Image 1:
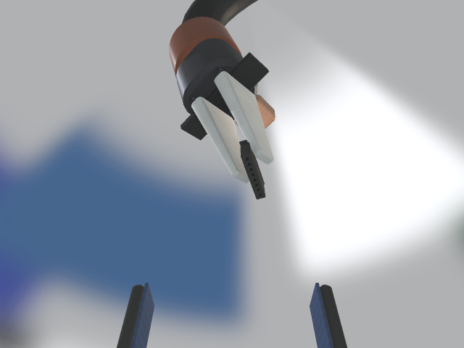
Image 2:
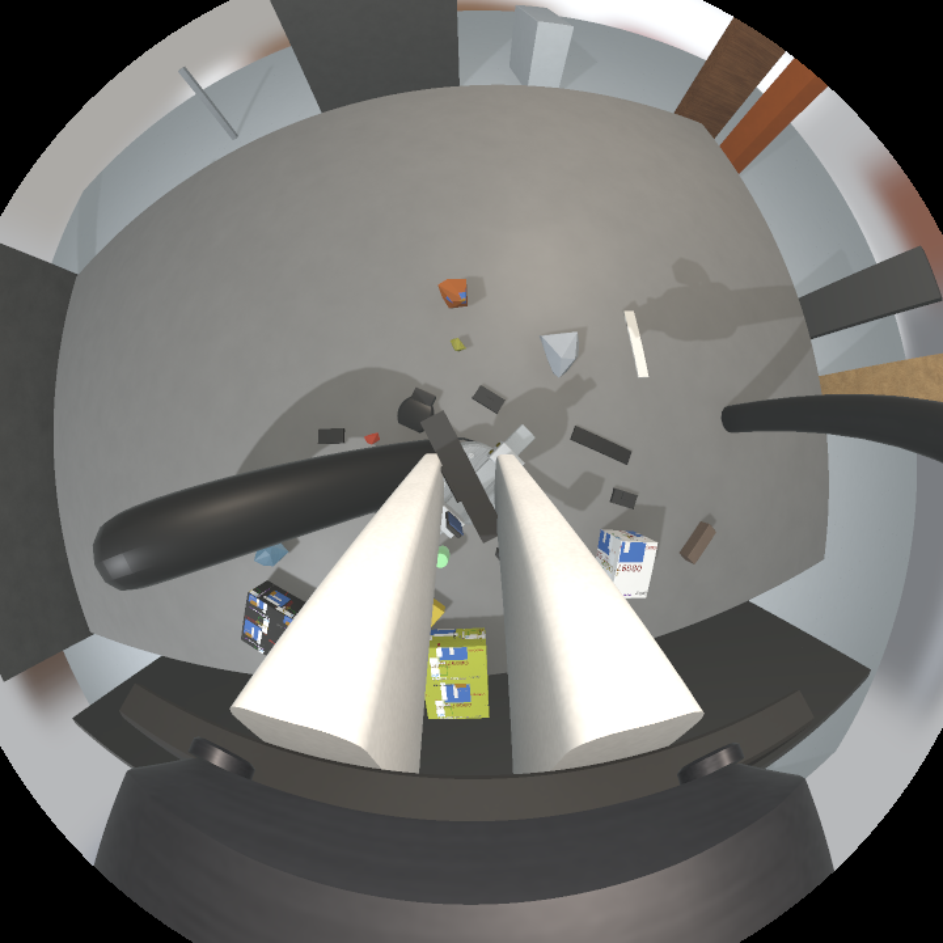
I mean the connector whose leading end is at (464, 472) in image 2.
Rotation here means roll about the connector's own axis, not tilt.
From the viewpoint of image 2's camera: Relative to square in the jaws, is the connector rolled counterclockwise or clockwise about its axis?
counterclockwise
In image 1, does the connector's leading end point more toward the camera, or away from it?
toward
